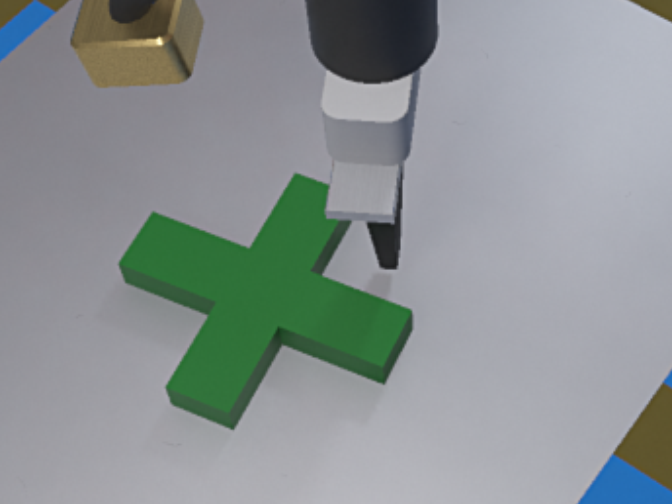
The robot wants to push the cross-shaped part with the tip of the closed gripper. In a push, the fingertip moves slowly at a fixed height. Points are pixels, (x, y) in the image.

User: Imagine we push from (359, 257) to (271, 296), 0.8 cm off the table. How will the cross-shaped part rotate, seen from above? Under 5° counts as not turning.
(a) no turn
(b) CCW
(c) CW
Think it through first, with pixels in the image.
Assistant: In the image, it goes mostly left.
The center of mass is at (265, 296).
The push's line passes through the center of mass.
Pushing left, through the center of mass, slides it with almost no turn.
Answer: a
